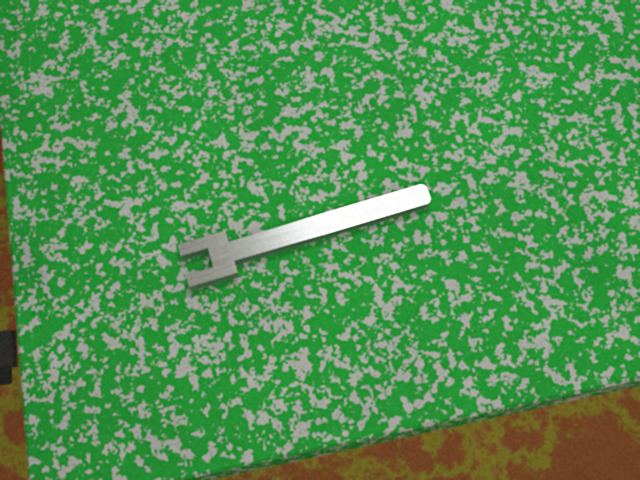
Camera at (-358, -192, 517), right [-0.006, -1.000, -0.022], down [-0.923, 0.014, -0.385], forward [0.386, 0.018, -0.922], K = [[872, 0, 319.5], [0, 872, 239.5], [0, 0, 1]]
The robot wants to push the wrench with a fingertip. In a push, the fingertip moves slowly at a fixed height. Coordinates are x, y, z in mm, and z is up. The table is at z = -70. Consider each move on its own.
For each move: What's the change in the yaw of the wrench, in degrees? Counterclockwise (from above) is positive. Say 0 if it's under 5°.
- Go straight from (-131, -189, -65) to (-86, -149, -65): 20
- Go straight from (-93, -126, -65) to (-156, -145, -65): 31
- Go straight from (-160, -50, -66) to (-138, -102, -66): 0
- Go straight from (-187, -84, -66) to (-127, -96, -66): -13
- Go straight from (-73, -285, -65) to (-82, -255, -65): 0
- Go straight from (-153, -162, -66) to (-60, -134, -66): -36
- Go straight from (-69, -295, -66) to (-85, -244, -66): 0
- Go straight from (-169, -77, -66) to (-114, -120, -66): -17
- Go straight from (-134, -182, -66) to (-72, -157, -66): 31
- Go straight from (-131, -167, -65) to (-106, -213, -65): 0
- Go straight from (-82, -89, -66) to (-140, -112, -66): 21
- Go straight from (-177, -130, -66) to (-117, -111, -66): -18
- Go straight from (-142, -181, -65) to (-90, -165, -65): 17
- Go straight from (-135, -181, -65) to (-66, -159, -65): 31
